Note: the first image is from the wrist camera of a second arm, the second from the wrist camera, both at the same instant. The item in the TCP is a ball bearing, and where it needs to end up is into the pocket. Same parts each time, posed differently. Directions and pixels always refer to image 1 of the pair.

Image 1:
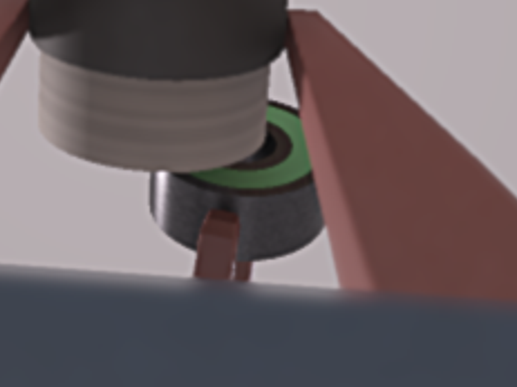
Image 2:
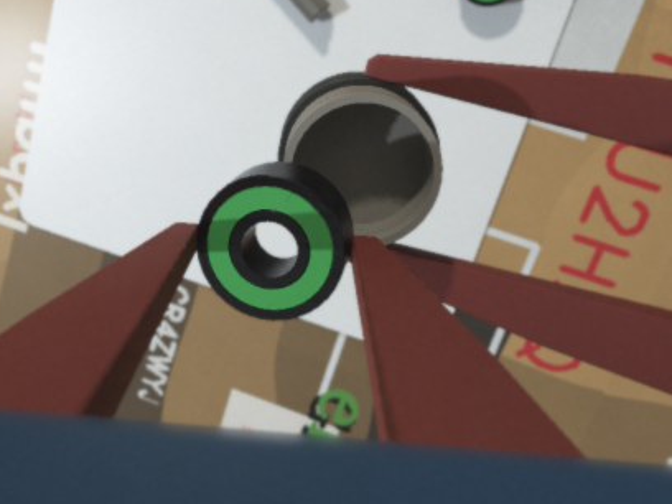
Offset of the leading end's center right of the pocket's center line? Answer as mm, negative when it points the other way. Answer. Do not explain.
13
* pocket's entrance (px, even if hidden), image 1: (151,124)
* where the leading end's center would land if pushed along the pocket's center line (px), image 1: (245,98)
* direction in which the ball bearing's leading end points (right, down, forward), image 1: [0.03, -0.90, -0.43]

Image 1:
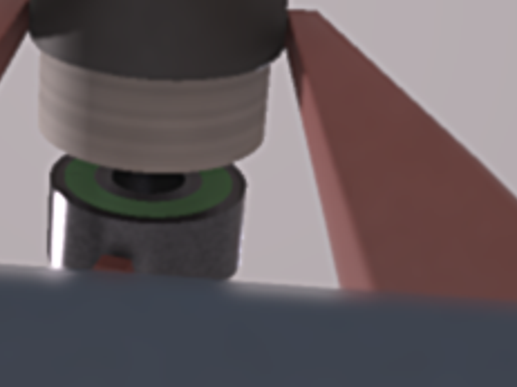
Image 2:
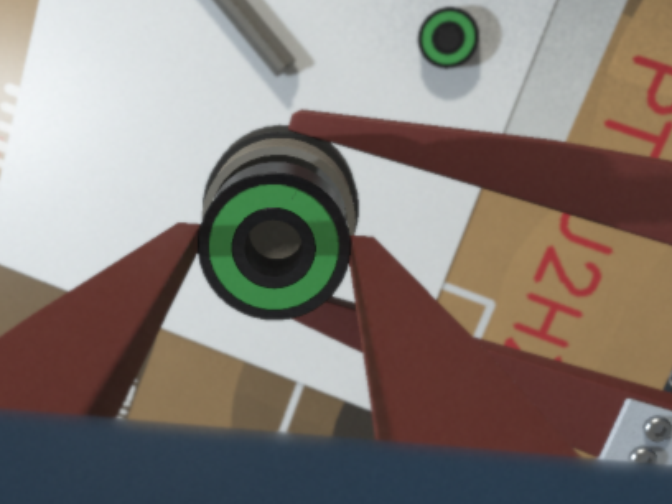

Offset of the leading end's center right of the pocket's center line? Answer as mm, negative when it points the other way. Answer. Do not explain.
0
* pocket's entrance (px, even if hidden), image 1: (151,124)
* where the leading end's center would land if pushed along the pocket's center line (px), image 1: (151,124)
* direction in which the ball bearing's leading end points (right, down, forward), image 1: [0.06, -0.96, -0.27]

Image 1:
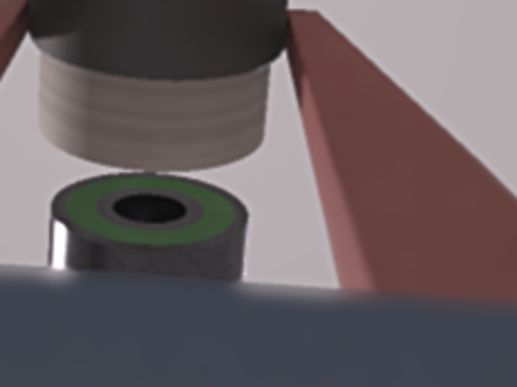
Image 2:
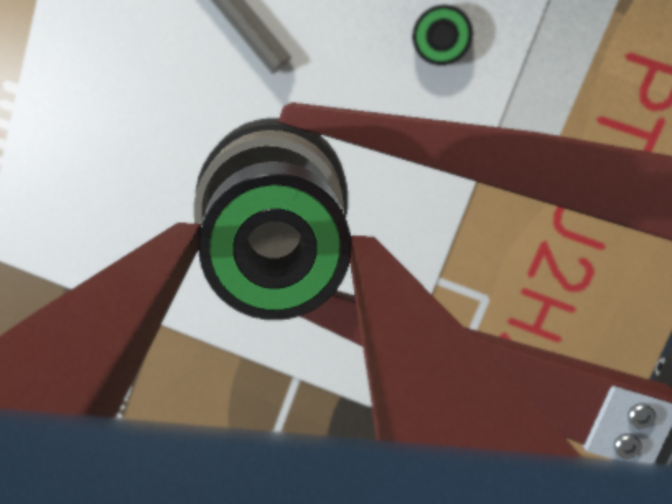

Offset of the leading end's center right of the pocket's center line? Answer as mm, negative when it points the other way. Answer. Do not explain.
0
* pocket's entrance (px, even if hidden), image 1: (151,124)
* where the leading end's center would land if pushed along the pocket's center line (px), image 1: (154,129)
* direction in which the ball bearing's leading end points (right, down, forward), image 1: [0.06, -0.98, -0.20]

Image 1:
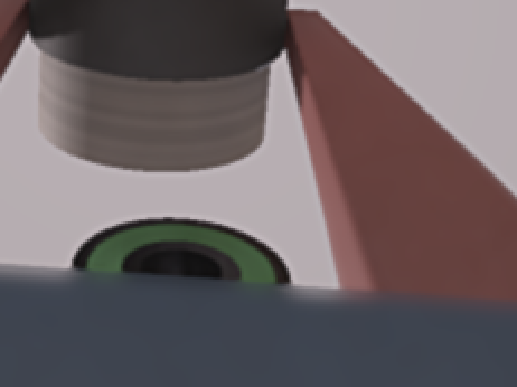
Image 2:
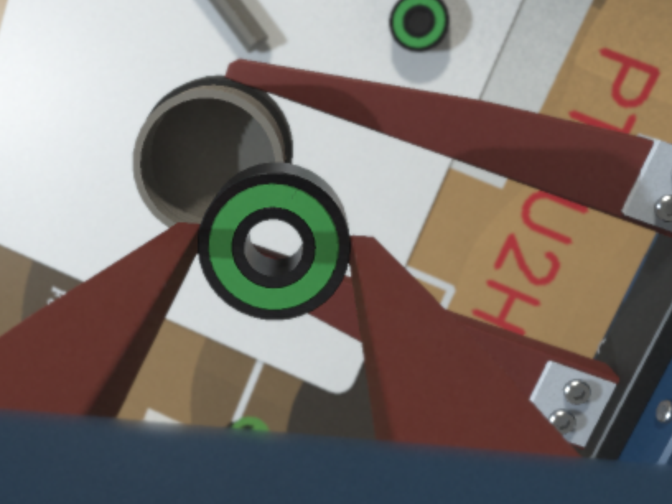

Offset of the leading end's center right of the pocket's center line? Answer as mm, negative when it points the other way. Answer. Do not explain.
5
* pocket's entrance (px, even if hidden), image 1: (151,124)
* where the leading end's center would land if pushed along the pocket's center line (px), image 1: (187,181)
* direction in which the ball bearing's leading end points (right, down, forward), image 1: [0.06, -0.96, -0.28]
